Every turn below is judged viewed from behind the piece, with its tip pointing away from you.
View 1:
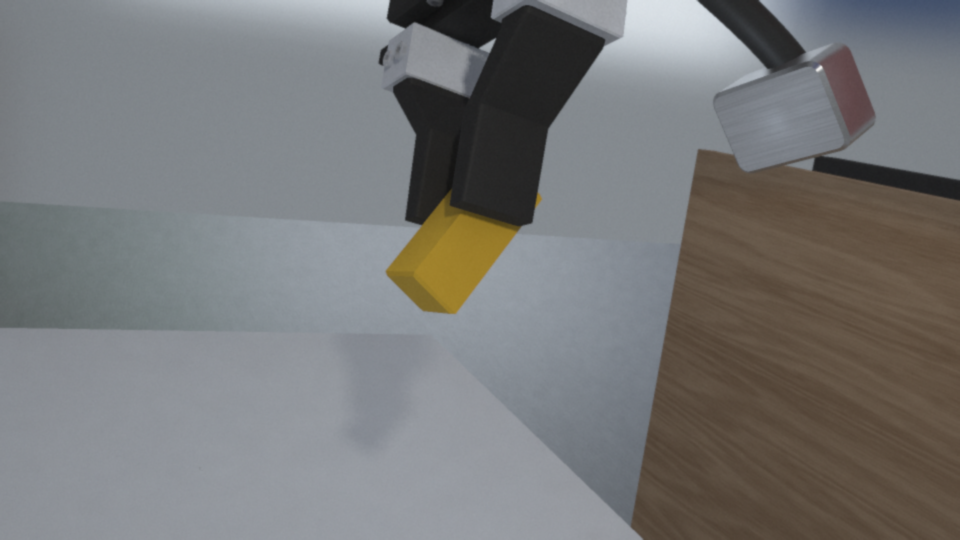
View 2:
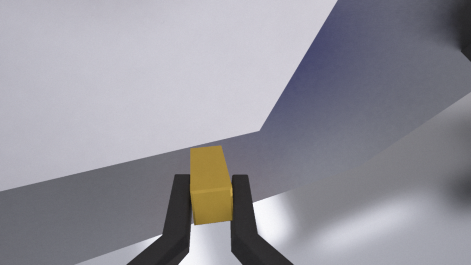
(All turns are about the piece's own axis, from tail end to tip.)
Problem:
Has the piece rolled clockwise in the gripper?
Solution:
No
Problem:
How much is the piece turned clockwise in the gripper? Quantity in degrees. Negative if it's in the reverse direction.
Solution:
-5
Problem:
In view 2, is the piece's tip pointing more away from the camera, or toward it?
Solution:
Away
